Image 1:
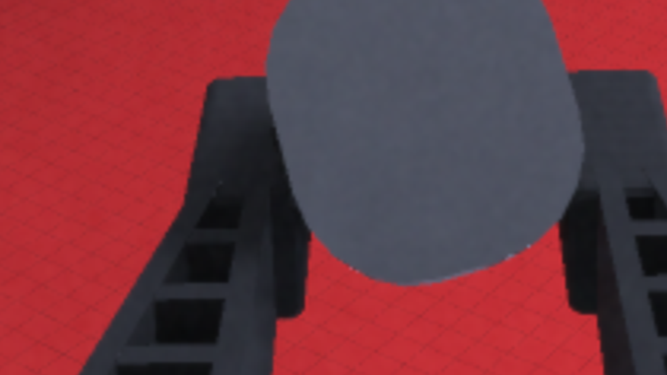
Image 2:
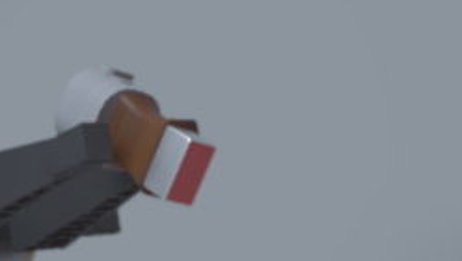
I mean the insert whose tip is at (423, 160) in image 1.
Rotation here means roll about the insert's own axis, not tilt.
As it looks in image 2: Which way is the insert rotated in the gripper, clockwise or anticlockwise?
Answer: clockwise

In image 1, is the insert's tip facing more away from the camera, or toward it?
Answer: away

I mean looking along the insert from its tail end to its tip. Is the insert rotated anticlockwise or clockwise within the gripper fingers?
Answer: anticlockwise

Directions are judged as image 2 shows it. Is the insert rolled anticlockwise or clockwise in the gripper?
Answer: clockwise

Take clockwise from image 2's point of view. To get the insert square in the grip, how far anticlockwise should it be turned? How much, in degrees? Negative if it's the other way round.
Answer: 15
